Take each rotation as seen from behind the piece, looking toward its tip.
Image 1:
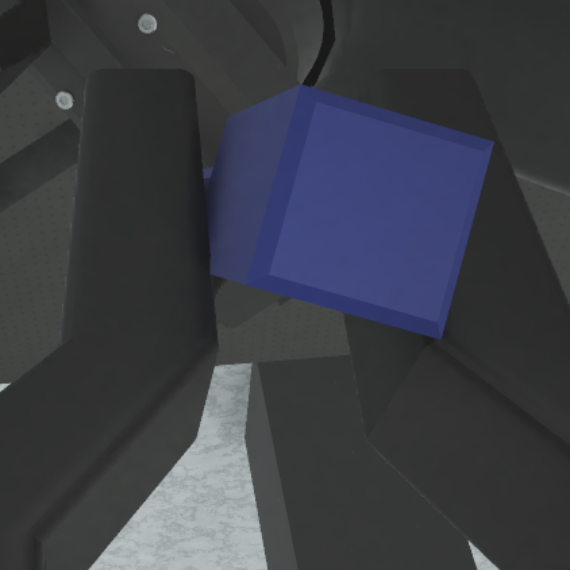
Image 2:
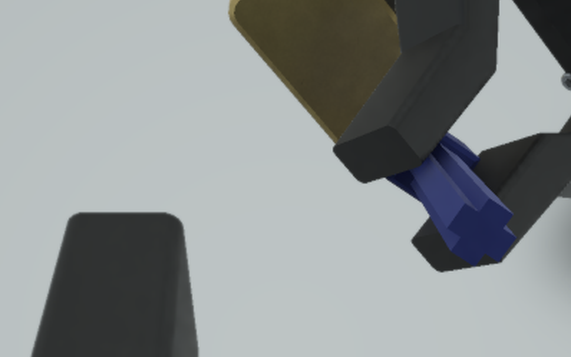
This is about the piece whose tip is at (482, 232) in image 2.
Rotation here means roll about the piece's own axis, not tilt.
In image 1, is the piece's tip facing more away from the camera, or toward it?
Away
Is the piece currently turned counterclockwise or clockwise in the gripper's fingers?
Clockwise
